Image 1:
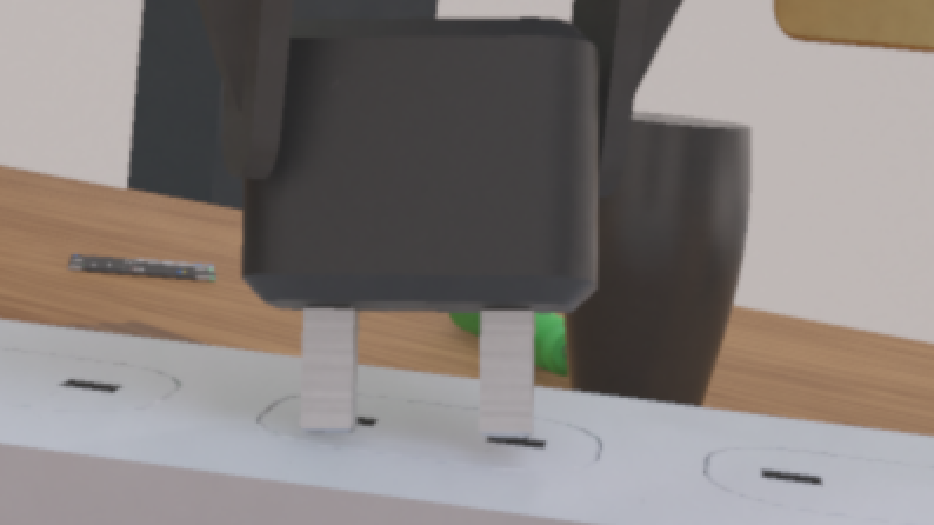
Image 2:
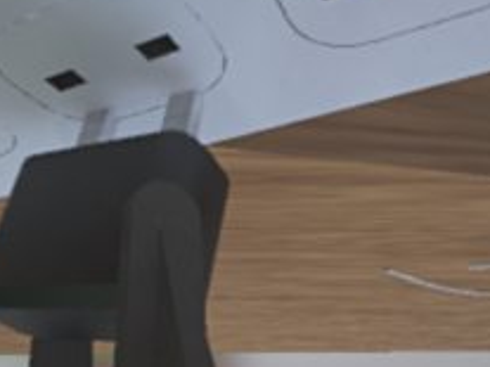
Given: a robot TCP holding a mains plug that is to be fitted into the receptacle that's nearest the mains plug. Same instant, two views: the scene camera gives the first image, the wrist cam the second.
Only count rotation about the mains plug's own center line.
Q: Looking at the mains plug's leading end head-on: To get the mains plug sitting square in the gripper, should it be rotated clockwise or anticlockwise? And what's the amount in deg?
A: 31° clockwise
